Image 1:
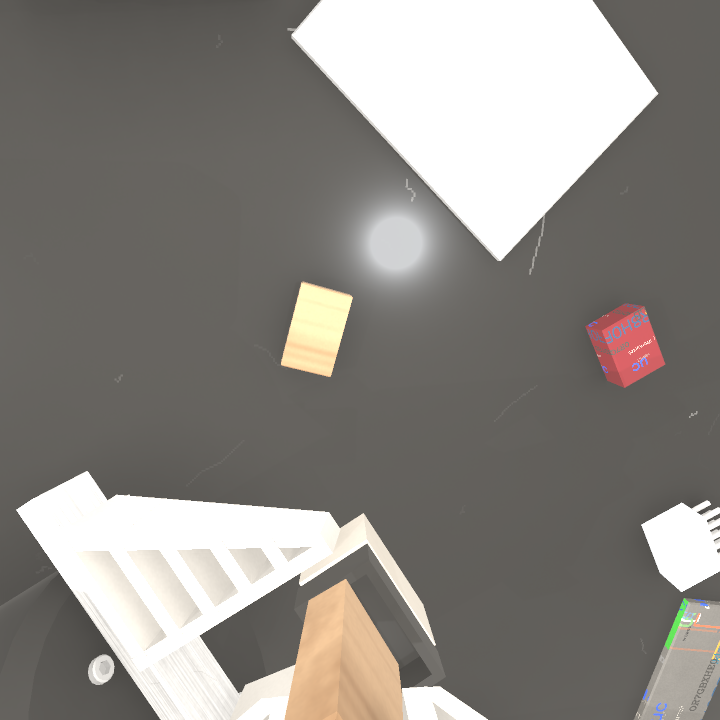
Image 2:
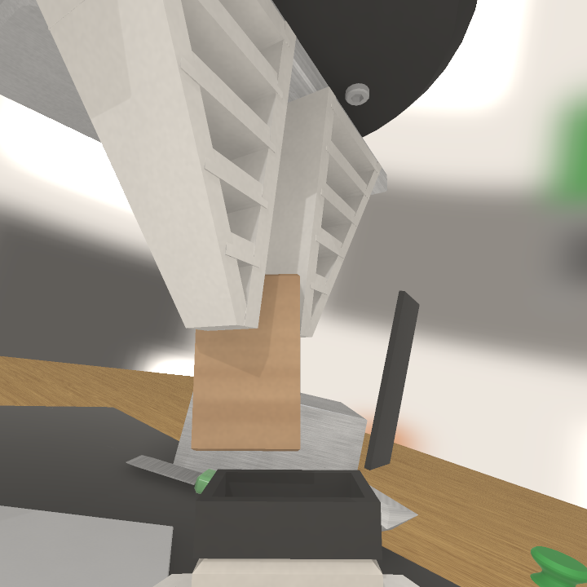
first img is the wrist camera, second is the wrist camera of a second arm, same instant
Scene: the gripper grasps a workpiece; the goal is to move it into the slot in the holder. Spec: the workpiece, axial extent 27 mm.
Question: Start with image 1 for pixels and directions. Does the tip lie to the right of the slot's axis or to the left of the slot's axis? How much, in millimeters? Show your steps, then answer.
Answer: Tip at (353, 630), slot at (370, 643)
Gap along the axis ≈ 5.3 mm
Pushed straight in, it lands at (352, 611)
Its miss has a component of 15.4 px to the left
Scale that way ≈ 5.89 px/mm
Offset = 15.4 / 5.89 = 2.6 mm
So: 2.6 mm left
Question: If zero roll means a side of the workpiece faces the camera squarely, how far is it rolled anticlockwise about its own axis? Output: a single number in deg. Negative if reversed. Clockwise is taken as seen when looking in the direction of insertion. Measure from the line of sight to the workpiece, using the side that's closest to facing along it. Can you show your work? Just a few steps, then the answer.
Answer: Across its tip, its midline runs from (335, 641) to (372, 620)
Square to the camera, that would run from (332, 630) to (375, 631)
So it's rolled about 32° anticlockwise
So: 32
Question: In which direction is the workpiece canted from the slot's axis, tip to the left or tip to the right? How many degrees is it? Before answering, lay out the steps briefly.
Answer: Tip at (353, 630)
10 mm back along its center line: (352, 677)
If it were straight, that would be at (355, 676)
The difference has a component of 3.0 px to the left
At about 7.35 px/mm, that's 3.0 / 7.35 = 0.4 mm
Its rear end leans asin(0.4 / 10) = 2° that way, so its tip points to the right
So: 2 degrees right
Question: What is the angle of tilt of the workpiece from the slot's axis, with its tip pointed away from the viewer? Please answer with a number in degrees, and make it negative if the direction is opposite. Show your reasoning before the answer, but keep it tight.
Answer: If it were straight, the workpiece would be seen about 32° from end-on
It's seen about 33° from end-on
Its rear end leans 33 - 32 = 1° away from the viewer, so its tip points toward the viewer
So: -1
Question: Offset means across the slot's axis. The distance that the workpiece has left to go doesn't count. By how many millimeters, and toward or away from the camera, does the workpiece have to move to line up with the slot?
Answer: 5.7 mm away from the camera.
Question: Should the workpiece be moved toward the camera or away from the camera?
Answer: away from the camera
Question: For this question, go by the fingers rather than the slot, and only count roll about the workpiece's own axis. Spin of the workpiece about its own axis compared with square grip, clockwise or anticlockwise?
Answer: Anticlockwise
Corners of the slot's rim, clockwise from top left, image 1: (308, 611), (366, 574), (432, 674), (374, 712)
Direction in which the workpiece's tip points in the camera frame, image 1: [0.00, -0.04, 1.00]
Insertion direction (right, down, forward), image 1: [-0.04, -0.02, 1.00]
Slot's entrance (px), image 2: (288, 483)
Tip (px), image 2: (248, 445)
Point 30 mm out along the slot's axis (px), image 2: (290, 289)
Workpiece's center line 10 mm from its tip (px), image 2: (249, 379)
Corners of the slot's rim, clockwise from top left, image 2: (226, 472), (351, 473), (365, 497), (211, 496)
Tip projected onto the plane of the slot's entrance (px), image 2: (247, 482)
